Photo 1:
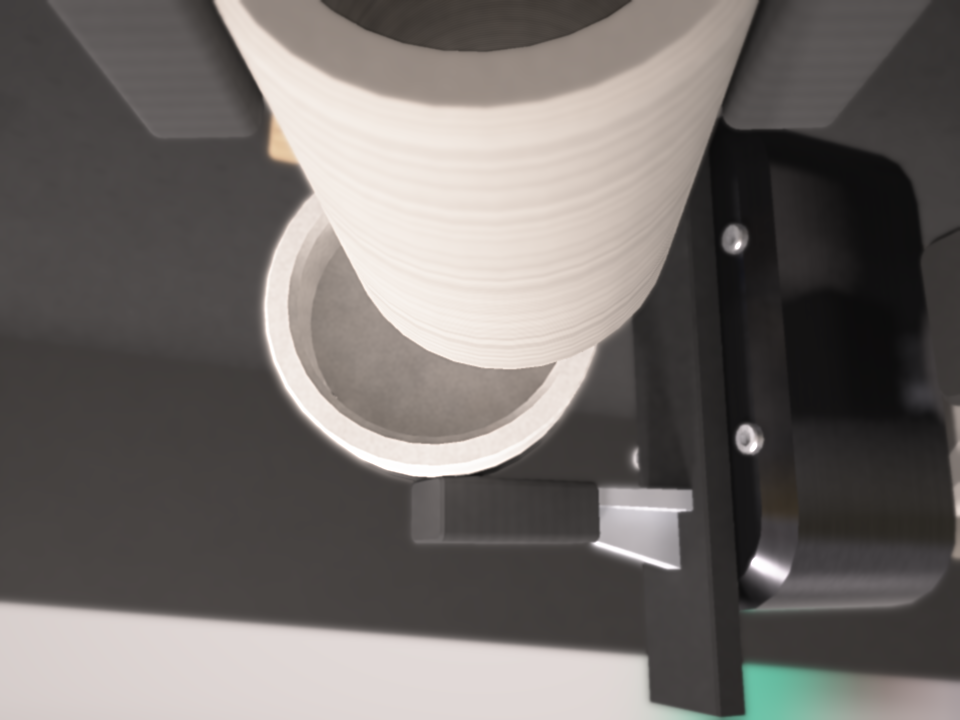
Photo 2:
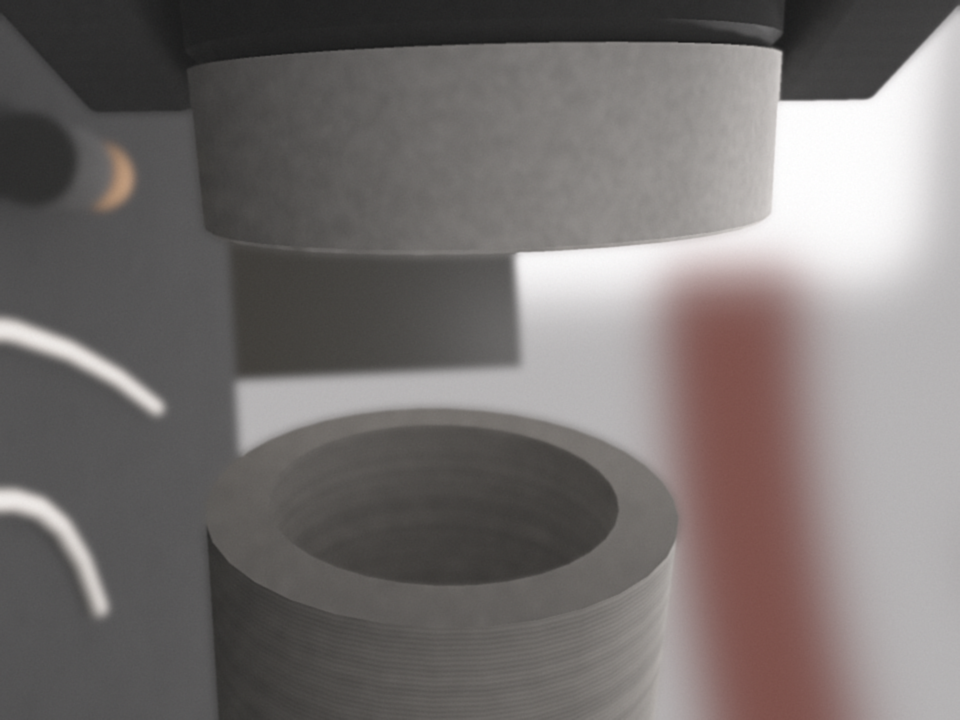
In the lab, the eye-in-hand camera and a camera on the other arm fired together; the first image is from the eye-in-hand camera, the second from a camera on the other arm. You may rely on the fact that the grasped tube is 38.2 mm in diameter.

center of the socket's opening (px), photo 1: (433, 298)
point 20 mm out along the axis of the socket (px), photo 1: (424, 252)
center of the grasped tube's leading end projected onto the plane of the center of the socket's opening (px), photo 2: (434, 230)
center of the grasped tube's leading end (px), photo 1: (508, 213)
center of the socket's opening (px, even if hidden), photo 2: (487, 215)
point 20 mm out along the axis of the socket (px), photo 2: (492, 432)
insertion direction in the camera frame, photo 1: [0.00, 0.21, 0.98]
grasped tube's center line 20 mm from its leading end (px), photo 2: (438, 692)
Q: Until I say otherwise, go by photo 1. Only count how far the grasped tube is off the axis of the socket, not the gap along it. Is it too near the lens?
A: No
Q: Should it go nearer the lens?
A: Yes
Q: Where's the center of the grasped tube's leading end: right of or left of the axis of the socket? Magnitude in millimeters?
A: right, 10.1 mm
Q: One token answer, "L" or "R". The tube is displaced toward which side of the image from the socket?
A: R
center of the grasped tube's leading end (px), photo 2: (445, 490)
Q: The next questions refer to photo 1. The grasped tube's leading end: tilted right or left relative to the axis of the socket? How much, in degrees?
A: right, 3°
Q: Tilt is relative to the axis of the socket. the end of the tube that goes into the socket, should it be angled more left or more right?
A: left
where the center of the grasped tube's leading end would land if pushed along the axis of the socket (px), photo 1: (503, 269)
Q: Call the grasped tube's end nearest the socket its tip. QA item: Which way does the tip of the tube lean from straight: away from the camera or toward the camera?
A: The tip leans 4° toward the camera.
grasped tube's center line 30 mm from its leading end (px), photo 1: (497, 63)
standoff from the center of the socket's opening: 21.5 mm
